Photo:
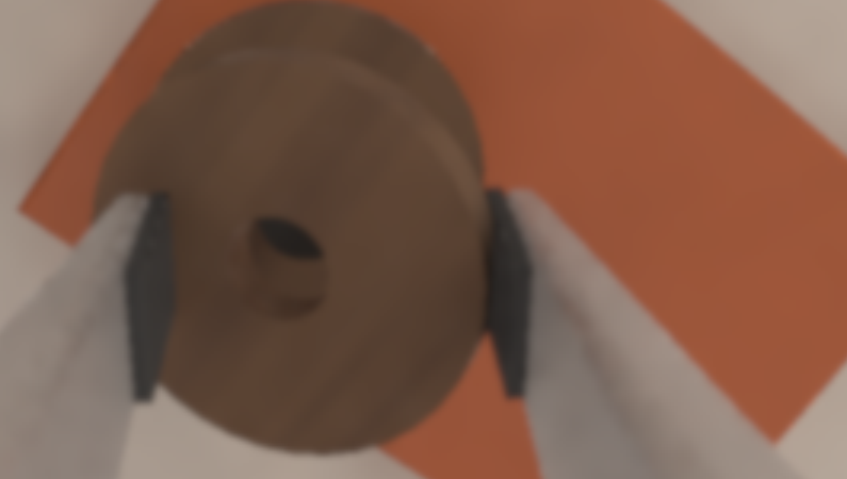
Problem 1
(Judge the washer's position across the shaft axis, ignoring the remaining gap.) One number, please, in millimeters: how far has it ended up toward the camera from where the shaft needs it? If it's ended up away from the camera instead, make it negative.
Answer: -1 mm
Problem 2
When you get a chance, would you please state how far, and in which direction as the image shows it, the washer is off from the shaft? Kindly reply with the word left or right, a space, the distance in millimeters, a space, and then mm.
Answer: left 1 mm
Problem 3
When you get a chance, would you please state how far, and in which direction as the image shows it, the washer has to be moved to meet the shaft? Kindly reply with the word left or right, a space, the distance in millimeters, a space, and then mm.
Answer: right 1 mm
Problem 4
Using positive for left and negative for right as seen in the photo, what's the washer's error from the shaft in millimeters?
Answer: +1 mm
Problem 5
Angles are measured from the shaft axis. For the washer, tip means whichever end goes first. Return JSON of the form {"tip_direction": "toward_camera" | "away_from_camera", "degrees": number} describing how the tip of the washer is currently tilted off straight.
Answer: {"tip_direction": "toward_camera", "degrees": 5}
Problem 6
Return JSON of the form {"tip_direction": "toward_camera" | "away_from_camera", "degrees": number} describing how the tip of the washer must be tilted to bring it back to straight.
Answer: {"tip_direction": "away_from_camera", "degrees": 5}
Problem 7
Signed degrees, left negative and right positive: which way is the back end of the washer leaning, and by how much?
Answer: -21°
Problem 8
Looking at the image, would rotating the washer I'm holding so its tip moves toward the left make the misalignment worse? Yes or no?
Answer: No
